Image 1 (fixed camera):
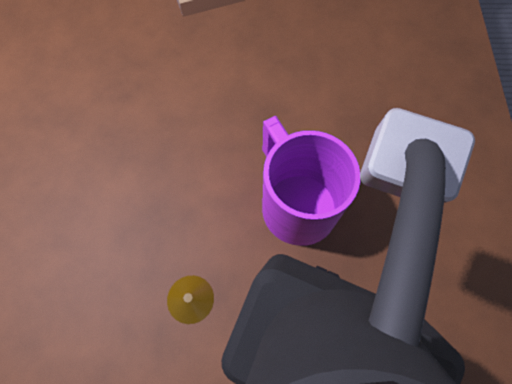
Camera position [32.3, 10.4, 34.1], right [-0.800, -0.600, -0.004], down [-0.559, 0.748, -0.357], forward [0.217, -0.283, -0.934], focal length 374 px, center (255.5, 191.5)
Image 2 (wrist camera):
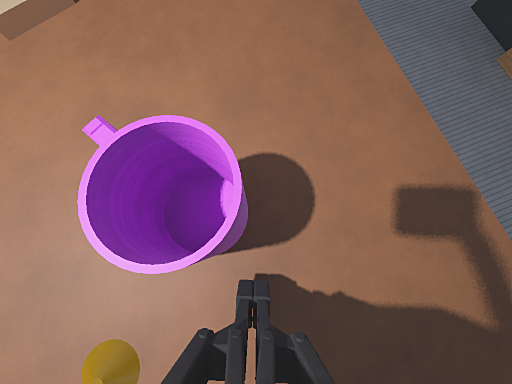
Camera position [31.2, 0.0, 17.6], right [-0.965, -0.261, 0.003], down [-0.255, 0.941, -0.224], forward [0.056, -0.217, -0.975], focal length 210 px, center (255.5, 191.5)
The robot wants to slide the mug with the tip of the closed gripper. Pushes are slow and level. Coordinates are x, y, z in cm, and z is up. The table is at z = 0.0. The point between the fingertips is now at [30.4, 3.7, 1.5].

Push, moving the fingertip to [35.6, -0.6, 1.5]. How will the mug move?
It slides along with almost no turn.
